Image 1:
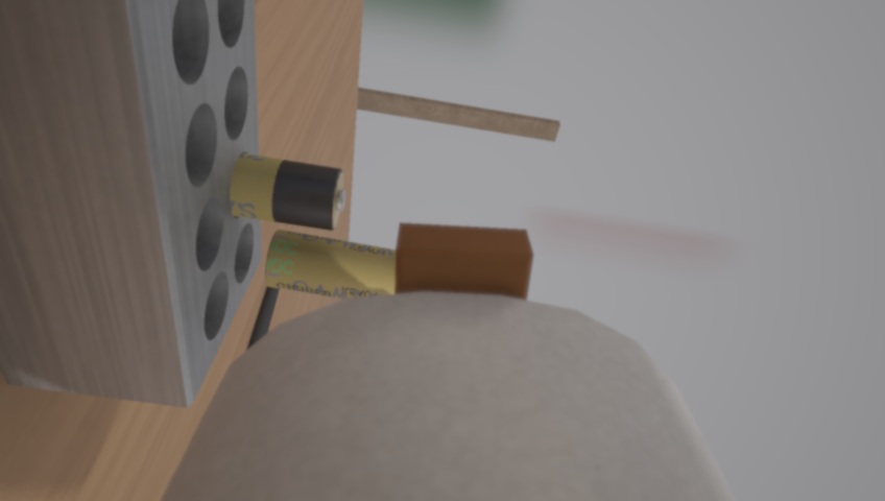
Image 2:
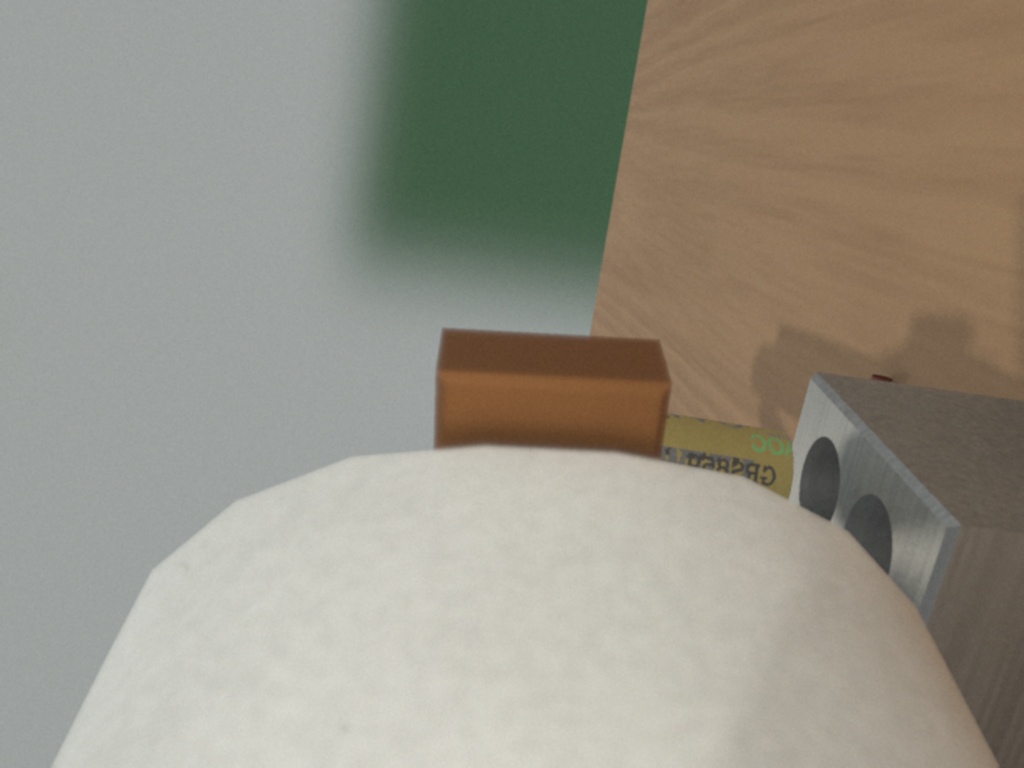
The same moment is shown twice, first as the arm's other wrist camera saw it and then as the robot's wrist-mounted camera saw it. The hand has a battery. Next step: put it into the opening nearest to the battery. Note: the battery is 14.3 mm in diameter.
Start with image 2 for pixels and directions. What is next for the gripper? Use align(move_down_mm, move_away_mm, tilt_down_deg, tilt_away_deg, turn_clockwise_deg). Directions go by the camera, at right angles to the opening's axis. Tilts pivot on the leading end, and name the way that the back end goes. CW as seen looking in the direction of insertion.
align(0.2, -0.1, 1, 1, 0)
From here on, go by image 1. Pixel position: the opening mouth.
[244, 253]
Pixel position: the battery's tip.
[272, 257]
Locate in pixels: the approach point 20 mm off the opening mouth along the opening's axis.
[326, 265]
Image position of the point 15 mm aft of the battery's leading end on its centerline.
[333, 267]
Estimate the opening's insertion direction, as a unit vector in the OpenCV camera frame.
[-0.99, -0.15, -0.06]
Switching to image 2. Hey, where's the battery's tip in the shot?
[776, 478]
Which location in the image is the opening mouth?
[818, 485]
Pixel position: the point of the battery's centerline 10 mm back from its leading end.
[712, 468]
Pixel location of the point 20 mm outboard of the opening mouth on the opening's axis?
[690, 469]
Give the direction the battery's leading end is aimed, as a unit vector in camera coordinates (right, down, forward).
[0.98, 0.16, 0.10]
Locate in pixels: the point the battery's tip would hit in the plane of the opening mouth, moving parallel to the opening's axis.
[818, 484]
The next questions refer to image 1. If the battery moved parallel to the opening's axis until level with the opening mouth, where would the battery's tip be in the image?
[244, 253]
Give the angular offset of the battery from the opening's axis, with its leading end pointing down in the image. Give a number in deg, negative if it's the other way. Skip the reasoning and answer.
-1
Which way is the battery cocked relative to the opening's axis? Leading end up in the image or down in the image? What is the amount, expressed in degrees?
1° up
